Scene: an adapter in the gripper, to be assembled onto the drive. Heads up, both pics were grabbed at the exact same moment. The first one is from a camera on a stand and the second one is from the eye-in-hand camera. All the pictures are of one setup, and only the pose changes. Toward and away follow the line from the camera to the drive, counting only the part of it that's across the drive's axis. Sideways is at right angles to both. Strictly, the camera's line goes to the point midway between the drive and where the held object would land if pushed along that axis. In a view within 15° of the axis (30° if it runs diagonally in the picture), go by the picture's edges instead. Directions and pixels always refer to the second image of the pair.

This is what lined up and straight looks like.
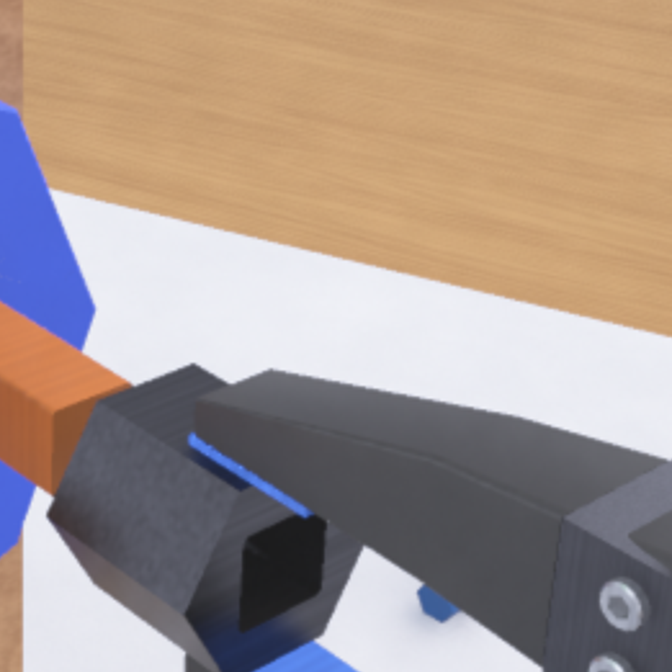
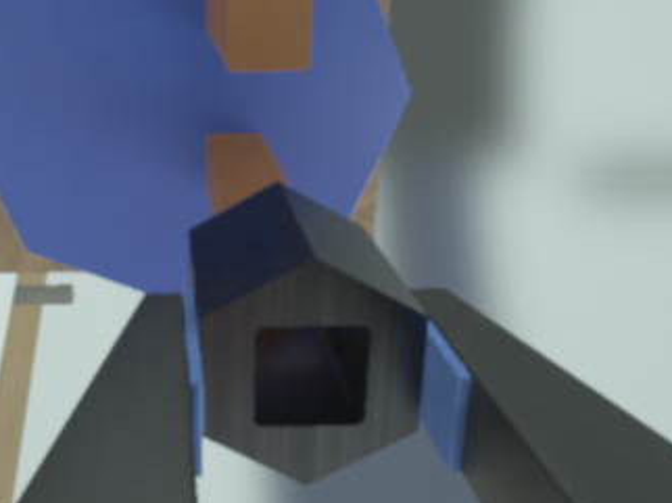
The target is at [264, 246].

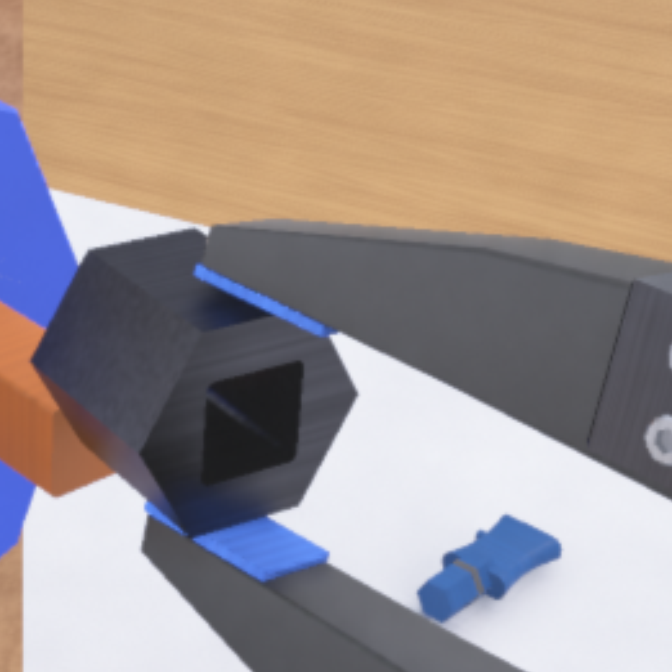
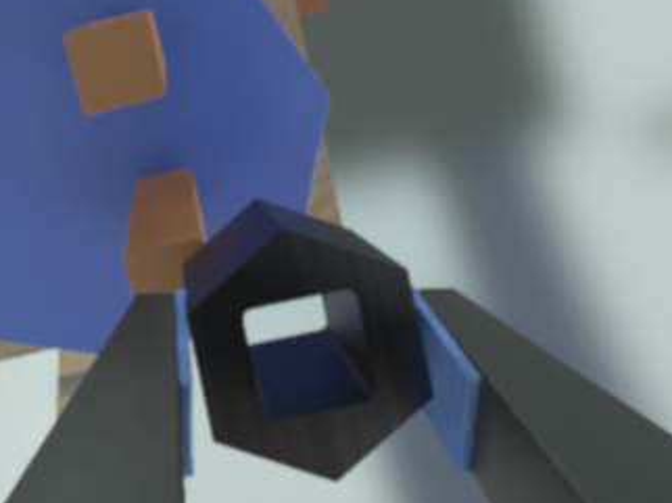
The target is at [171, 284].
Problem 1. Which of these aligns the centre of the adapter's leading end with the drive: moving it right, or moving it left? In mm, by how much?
15 mm left
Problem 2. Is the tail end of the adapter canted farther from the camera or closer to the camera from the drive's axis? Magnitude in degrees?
8.4° closer
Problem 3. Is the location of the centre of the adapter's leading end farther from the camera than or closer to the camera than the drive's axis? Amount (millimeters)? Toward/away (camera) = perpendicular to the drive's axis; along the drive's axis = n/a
3 mm farther

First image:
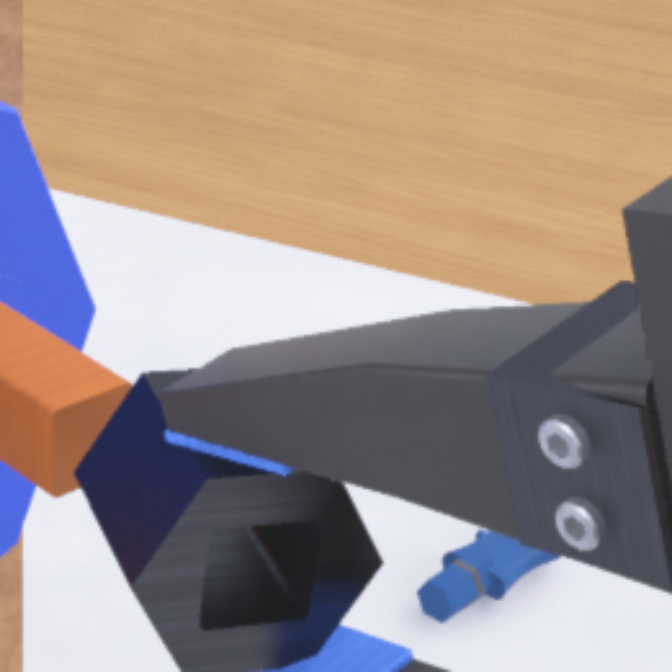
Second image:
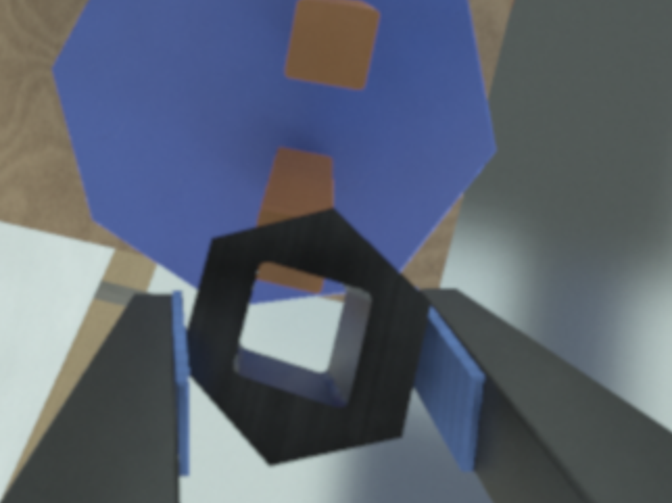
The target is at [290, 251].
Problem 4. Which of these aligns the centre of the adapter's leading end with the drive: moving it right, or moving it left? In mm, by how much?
2 mm left
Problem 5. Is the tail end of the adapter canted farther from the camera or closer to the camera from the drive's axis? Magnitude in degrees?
23.3° closer
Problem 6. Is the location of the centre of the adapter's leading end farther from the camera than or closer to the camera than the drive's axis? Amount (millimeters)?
4 mm farther

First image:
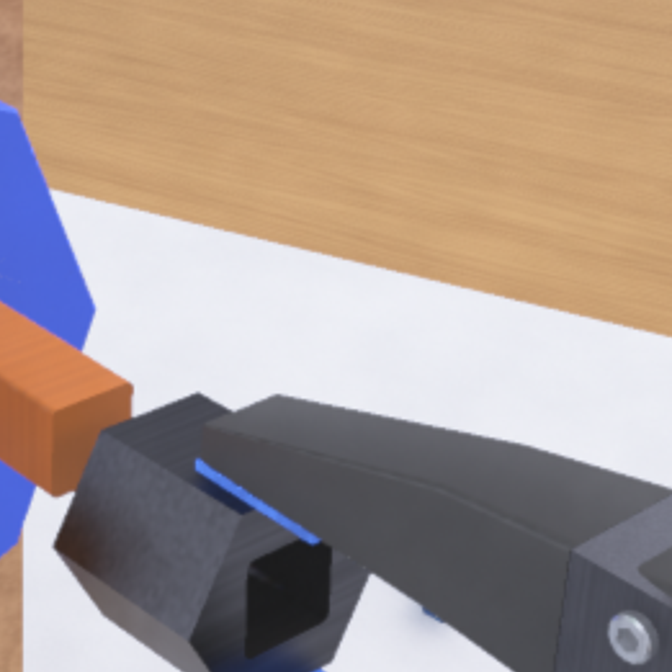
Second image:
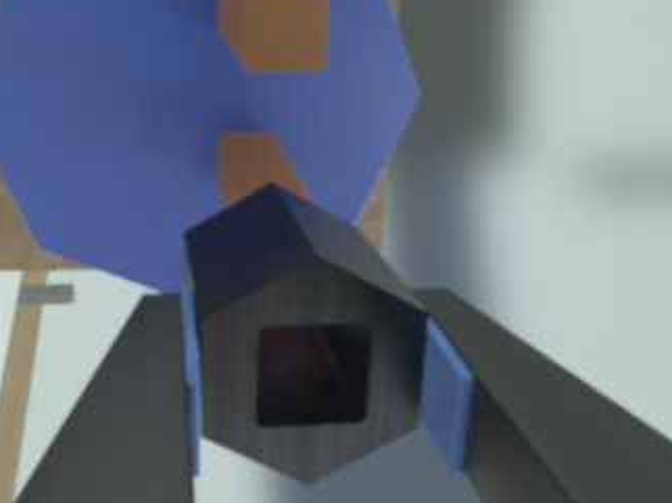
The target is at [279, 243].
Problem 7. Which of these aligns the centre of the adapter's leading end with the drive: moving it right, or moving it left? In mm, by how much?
3 mm right
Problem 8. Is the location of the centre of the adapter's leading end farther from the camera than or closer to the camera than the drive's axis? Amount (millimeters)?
1 mm closer

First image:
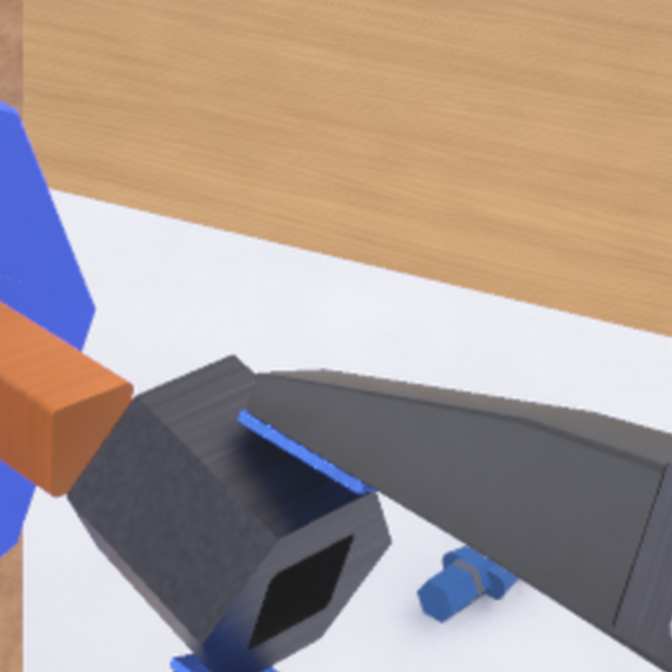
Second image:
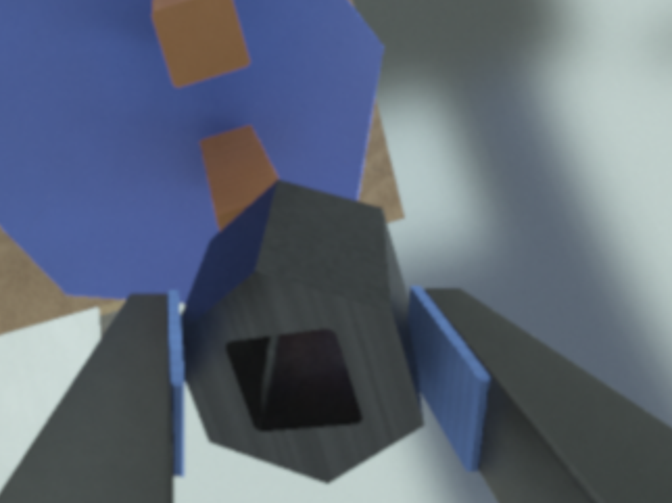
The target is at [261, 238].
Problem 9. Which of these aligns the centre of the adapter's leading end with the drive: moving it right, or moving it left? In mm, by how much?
5 mm left
